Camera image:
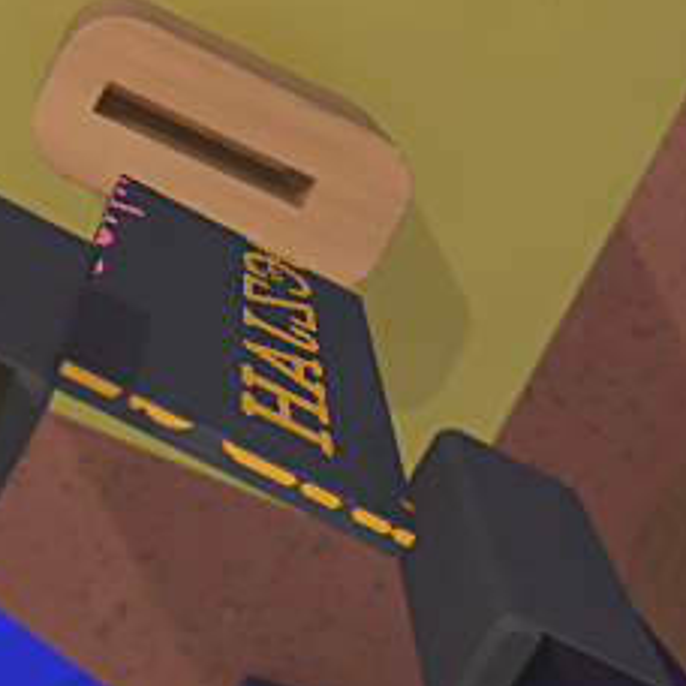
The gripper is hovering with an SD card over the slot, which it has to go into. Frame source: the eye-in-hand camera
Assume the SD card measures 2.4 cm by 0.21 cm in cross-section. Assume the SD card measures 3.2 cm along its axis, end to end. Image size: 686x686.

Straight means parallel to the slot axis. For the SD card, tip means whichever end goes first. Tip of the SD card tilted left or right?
Right
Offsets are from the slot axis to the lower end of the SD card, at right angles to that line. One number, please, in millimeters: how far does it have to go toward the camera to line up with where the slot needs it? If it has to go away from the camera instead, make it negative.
+2.3 mm
